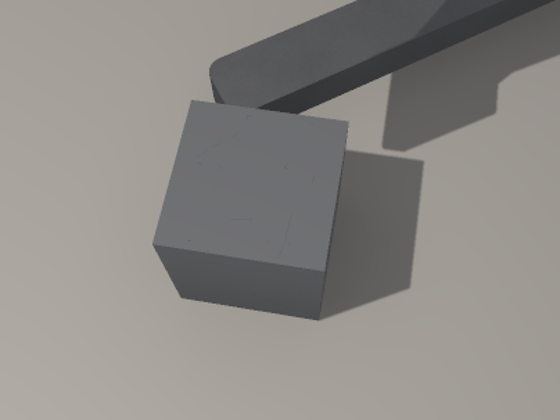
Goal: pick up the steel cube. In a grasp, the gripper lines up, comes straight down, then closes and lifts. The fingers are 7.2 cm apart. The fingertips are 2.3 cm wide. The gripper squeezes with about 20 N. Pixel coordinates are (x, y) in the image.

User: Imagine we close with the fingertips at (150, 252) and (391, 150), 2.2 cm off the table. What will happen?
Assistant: It's held firmly, and lifts cleanly.
